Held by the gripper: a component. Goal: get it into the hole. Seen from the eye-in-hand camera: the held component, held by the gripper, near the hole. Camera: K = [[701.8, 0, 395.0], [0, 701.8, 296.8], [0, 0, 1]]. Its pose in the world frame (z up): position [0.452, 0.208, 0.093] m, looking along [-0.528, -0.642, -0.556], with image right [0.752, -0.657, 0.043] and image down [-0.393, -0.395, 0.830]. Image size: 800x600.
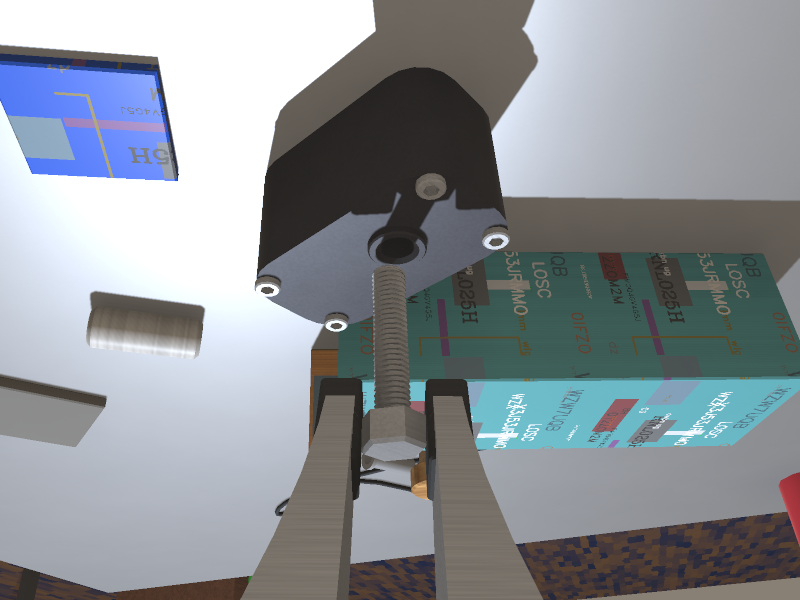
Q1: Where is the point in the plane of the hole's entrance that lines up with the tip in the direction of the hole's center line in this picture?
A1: (388, 260)
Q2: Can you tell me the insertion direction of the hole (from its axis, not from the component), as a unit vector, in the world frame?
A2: [0.00, 0.00, -1.00]
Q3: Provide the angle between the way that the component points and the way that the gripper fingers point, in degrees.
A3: 23
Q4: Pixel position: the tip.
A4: (388, 273)
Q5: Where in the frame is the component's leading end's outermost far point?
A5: (389, 282)
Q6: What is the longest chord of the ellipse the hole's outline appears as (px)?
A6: 35
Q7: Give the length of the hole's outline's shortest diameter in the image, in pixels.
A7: 21
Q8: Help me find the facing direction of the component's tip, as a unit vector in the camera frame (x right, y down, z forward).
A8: [-0.03, -0.85, 0.53]
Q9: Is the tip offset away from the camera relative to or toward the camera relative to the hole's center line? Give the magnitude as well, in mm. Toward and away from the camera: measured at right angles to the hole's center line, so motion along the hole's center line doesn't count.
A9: 3.4 mm away
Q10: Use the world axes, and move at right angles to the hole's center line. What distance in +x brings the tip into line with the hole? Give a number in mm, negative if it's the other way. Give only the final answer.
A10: 4.0
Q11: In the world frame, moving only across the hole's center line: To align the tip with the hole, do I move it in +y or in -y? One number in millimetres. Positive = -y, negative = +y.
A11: -1.1
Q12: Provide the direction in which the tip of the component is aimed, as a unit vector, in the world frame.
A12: [0.03, 0.02, -1.00]
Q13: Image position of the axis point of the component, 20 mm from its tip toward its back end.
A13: (390, 347)
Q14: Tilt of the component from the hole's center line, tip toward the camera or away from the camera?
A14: Toward
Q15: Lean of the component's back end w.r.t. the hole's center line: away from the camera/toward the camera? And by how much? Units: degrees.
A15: 2 degrees away
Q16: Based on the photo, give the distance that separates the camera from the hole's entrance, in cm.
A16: 16.7 cm
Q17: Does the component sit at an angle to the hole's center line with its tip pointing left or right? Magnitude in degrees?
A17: 1 degree right
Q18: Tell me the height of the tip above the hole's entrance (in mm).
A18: 3.9
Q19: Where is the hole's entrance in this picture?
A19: (397, 251)
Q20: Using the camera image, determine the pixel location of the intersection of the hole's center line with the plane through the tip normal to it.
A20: (398, 264)
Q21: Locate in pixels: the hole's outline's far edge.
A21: (397, 261)
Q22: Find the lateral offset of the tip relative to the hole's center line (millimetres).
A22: 4.1
